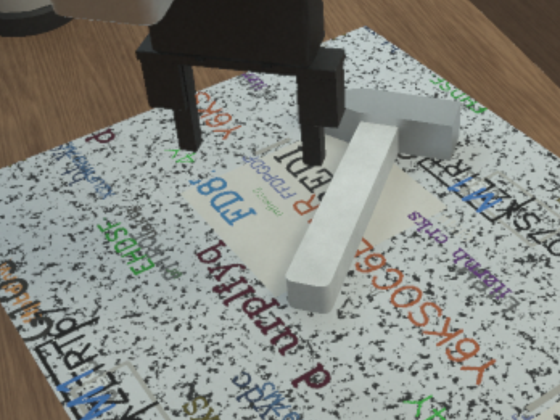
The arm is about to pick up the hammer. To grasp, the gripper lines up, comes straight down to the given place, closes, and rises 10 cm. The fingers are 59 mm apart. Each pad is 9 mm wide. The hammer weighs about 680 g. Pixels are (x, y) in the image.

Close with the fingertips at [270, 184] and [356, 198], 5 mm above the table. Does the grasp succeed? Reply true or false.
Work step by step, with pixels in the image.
Way in: a finger hits the hammer at [359, 175].
Answer: false
